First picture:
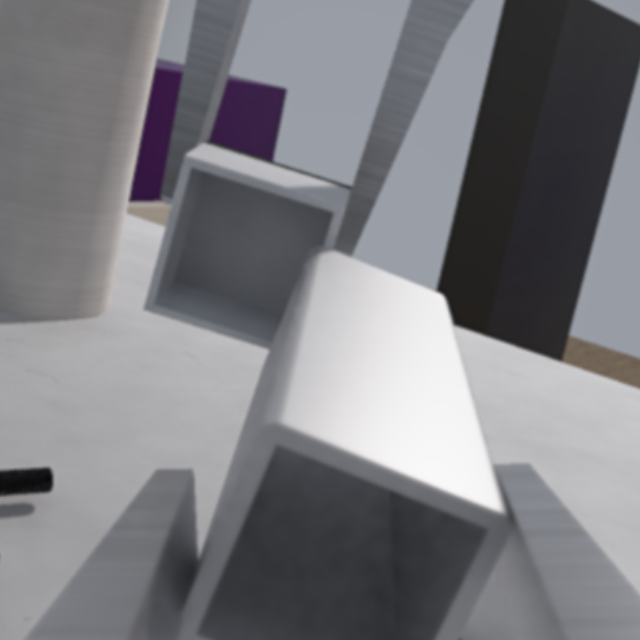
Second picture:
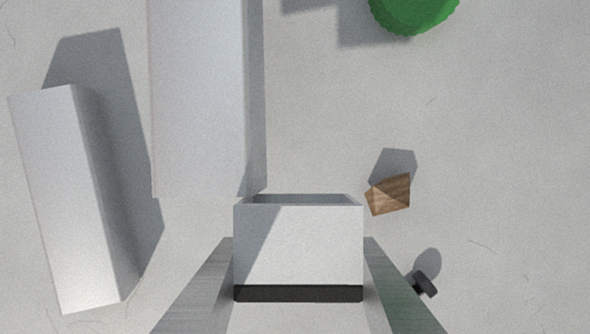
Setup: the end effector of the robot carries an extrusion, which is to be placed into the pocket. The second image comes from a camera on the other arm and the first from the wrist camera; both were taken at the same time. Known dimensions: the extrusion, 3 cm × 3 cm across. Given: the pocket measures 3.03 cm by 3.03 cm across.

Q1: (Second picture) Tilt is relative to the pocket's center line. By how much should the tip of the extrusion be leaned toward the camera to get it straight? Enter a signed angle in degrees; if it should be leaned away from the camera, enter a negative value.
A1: 2°

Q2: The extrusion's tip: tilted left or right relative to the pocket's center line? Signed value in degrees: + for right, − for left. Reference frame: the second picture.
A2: 1

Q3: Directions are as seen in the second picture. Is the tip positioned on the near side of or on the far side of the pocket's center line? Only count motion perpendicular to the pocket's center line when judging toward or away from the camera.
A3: far side

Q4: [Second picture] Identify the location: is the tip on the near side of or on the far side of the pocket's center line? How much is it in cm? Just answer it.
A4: far side, 1.06 cm

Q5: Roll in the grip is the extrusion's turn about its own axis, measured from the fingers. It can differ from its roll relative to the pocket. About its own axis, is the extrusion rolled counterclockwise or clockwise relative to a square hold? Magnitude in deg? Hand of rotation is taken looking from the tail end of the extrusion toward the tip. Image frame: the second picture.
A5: clockwise, 23°

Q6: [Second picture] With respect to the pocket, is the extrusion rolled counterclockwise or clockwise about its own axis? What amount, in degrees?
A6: clockwise, 5°

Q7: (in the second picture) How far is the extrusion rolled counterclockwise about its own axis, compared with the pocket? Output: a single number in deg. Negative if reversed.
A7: -5
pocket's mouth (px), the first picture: [242, 259]
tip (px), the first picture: [353, 336]
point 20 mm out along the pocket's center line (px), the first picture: [226, 283]
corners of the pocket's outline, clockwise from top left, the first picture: [191, 167], [334, 212], [291, 348], [153, 304]
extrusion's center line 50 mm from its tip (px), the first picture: [348, 422]
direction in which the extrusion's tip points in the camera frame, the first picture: [0.05, -0.22, 0.97]
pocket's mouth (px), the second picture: [298, 198]
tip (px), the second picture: [214, 191]
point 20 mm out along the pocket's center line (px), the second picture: [298, 131]
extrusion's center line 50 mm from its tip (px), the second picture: [209, 33]
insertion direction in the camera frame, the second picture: [0.00, 1.00, 0.01]
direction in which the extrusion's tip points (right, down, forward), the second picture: [0.02, 1.00, 0.04]
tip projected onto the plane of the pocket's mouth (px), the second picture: [214, 195]
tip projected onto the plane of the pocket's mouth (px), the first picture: [353, 334]
